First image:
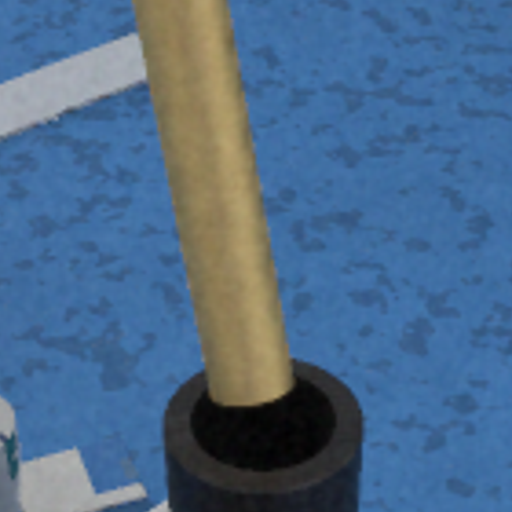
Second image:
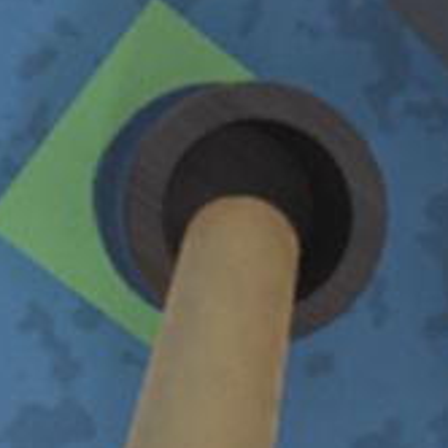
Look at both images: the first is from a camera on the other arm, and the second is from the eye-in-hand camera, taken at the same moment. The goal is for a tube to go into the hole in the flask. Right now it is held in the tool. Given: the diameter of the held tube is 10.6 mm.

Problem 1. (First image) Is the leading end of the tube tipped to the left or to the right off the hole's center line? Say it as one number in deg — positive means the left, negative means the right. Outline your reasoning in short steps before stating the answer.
Leading end at (252, 388)
30 mm back along its center line: (209, 160)
If it were straight, that would be at (249, 193)
The difference has a component of 40.6 px to the left
At about 8.81 px/mm, that's 40.6 / 8.81 = 4.6 mm
Its rear end leans asin(4.6 / 30) = 9° that way, so its leading end points to the right
Answer: -9
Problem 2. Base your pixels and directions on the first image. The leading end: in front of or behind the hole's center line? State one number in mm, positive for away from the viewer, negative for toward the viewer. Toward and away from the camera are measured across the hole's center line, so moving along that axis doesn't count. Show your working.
Leading end at (252, 388), hole at (263, 419)
Gap along the axis ≈ 2.1 mm
Pushed straight in, it lands at (252, 400)
Its miss has a component of 18.7 px away from the viewer
Scale that way ≈ 5.44 px/mm
Offset = 18.7 / 5.44 = 3.4 mm
Answer: 3.4
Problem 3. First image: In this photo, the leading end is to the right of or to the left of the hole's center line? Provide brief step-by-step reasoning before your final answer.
Leading end at (252, 388), hole at (263, 419)
Gap along the axis ≈ 2.1 mm
Pushed straight in, it lands at (252, 400)
Its miss has a component of 10.2 px to the left
Scale that way ≈ 7.99 px/mm
Offset = 10.2 / 7.99 = 1.3 mm
Answer: left
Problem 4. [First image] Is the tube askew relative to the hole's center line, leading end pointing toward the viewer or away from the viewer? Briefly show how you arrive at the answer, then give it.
If it were straight, the tube would be seen about 47° from end-on
It's seen about 68° from end-on
Its rear end leans 68 - 47 = 21° away from the viewer, so its leading end points toward the viewer
Answer: toward
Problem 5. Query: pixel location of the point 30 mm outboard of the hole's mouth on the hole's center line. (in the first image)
(261, 225)
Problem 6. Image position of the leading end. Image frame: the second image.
(241, 250)
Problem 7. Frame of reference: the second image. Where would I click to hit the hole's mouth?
(258, 215)
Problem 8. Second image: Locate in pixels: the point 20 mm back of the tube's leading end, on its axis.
(223, 340)
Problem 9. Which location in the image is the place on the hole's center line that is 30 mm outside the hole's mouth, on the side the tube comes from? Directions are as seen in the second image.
(296, 224)
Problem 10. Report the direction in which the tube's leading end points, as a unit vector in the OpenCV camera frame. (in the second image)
[-0.01, -0.48, 0.87]
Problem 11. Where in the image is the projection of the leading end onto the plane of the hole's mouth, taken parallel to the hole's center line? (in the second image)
(239, 249)
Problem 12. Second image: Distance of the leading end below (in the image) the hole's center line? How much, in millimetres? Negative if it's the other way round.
3.2
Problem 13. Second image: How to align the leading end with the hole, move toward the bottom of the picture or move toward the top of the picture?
up
